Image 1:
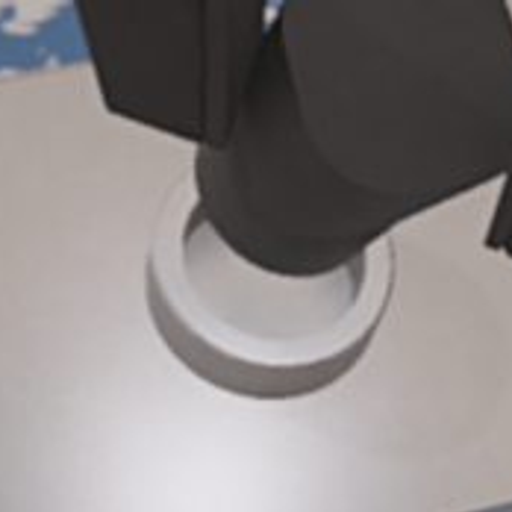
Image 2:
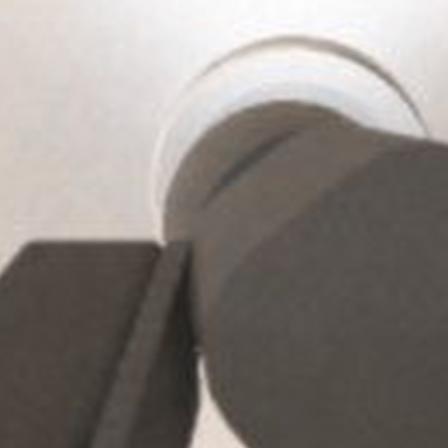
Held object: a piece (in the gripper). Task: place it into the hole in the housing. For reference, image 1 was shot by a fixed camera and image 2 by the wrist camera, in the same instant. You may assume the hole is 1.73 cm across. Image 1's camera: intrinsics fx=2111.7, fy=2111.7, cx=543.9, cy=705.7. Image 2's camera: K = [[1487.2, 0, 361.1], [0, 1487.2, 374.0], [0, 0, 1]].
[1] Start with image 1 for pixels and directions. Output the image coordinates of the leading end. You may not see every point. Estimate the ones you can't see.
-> [284, 185]
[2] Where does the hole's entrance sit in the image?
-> [275, 253]
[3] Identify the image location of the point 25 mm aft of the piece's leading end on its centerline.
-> [395, 83]
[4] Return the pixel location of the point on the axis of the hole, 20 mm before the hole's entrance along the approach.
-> [306, 156]
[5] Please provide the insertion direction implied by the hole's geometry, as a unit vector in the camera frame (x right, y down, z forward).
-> [-0.25, 0.21, 0.94]
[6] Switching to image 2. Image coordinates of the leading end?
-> [282, 220]
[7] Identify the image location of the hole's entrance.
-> [296, 194]
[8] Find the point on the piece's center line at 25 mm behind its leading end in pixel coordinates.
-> [387, 327]
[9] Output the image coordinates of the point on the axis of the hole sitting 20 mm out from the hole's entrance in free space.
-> [297, 253]
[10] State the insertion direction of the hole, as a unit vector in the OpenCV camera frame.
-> [-0.05, -0.31, 0.95]
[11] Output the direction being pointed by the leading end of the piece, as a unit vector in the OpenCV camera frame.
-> [-0.28, -0.33, 0.90]
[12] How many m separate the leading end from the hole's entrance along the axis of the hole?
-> 0.0125 m
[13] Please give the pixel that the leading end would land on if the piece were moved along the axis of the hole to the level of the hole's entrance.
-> [282, 187]
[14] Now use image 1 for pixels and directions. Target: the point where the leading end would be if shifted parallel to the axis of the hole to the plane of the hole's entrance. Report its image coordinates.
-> [266, 244]
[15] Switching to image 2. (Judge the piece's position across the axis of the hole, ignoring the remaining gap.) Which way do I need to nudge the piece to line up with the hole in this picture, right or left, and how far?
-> Right, 1.0 mm
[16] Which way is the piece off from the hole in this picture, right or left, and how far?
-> Left, 1.0 mm
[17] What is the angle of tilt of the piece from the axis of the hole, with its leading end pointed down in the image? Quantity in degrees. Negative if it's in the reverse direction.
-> -2
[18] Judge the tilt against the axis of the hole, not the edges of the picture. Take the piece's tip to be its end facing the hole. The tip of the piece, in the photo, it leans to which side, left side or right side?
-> left
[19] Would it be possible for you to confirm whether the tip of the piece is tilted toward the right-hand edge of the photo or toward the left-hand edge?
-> It is tilted toward the left-hand edge.
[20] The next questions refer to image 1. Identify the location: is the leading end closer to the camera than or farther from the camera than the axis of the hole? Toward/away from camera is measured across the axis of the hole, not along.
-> farther
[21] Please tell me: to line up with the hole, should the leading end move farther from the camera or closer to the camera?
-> closer
